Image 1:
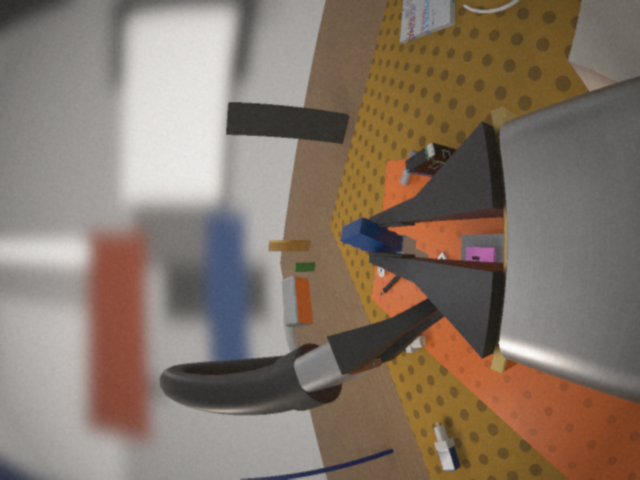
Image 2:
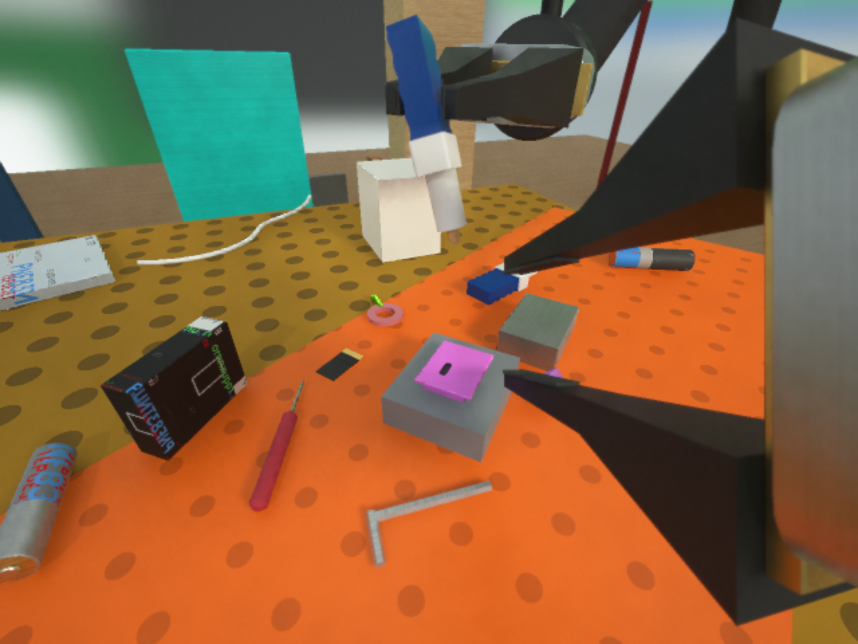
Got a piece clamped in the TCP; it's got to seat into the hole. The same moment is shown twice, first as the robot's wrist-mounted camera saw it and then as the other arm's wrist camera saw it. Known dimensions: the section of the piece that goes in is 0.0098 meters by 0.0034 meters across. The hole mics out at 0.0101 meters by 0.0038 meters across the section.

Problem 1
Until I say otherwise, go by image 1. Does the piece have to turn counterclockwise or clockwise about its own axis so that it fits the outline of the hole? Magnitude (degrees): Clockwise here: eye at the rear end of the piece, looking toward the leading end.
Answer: clockwise, 14 degrees
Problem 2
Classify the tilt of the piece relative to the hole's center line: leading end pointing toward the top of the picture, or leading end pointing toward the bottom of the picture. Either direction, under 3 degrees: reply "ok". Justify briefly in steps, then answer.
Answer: Leading end at (426,262)
50 mm back along its center line: (378,241)
If it were straight, that would be at (370,265)
The difference has a component of 23.3 px toward the top of the picture
At about 1.49 px/mm, that's 23.3 / 1.49 = 15.6 mm
Its rear end leans asin(15.6 / 50) = 18° that way, so its leading end points toward the bottom of the picture
Answer: down
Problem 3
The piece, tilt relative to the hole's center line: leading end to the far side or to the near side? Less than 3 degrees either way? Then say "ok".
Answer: far side
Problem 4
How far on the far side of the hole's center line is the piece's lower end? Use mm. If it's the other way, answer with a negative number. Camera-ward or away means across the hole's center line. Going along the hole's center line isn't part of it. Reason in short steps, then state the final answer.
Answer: Image 1: leading end at (426,262), hole at (475,258)
Image 2: leading end at (455,243), hole at (445,368)
Let g be the gap along the axis, d the offset away from image 1's camera, and s the offset downward in image 1
s ≈ 0.9 mm
In image 1 it looks 39.2 mm out along the axis: 0.62 g + 0.78 d = 39.2
In image 2 it looks 50.0 mm out along the axis: 0.76 g - 0.63 d - 0.17 s = 50.0
Solving: g = 64.9 mm, d = -1.3 mm
Answer: -1.3
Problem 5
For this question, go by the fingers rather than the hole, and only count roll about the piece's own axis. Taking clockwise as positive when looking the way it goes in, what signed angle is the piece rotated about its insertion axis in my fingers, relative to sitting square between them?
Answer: -13°
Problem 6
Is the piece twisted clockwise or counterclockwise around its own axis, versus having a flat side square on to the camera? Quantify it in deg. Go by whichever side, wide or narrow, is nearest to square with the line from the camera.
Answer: Hard to tell from this view: somewhere between 14 degrees counterclockwise and 44 degrees counterclockwise. I'd look again from closer, or from another side.
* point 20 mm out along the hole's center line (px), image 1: (462,259)
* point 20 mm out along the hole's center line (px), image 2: (447,336)
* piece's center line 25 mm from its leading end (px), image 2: (441,178)
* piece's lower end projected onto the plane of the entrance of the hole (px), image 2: (448,367)
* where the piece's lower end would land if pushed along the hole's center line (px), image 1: (477,259)
